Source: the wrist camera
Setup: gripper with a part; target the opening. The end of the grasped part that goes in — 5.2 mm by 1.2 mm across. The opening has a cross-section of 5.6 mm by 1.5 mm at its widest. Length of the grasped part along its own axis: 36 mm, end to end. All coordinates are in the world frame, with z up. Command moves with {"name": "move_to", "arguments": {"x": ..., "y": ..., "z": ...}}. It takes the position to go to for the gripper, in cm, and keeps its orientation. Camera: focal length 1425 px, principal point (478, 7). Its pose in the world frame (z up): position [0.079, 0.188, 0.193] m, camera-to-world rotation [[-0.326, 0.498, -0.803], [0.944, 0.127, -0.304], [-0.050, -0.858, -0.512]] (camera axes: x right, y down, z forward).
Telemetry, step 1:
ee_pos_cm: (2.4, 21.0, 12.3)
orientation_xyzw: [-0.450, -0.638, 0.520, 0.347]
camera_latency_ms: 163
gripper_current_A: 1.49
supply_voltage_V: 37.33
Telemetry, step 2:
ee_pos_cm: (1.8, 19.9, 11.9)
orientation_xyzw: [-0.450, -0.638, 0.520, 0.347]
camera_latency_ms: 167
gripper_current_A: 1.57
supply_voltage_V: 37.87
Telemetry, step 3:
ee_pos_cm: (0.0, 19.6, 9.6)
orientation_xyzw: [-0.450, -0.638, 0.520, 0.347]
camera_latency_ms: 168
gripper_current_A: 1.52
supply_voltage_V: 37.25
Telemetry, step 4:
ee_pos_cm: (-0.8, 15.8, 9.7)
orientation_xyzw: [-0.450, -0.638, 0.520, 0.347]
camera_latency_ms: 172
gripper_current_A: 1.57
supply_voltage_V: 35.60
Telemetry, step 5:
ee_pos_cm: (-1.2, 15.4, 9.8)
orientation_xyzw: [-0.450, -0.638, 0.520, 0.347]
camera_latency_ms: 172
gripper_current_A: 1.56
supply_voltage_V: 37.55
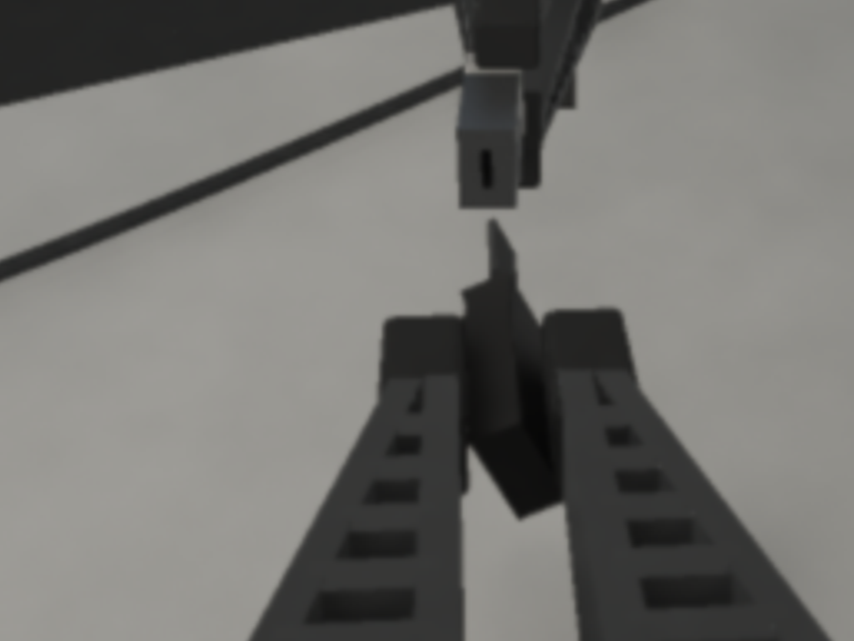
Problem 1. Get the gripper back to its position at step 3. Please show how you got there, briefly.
Now at (-1.2, 15.4, 9.8)
Move by (1.2, 4.2, -0.2)
x: -1.2 + 1.2 = 0.0
y: 15.4 + 4.2 = 19.6
z: 9.8 - 0.2 = 9.6
So: {"name": "move_to", "arguments": {"x": 0.0, "y": 19.6, "z": 9.6}}

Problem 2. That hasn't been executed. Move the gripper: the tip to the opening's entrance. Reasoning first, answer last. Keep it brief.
Now at (-1.2, 15.4, 9.8)
Move by (-2.4, -1.0, -1.1)
x: -1.2 - 2.4 = -3.6
y: 15.4 - 1.0 = 14.4
z: 9.8 - 1.1 = 8.7
So: {"name": "move_to", "arguments": {"x": -3.6, "y": 14.4, "z": 8.7}}

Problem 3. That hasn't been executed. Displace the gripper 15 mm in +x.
{"name": "move_to", "arguments": {"x": 0.3, "y": 15.4, "z": 9.8}}
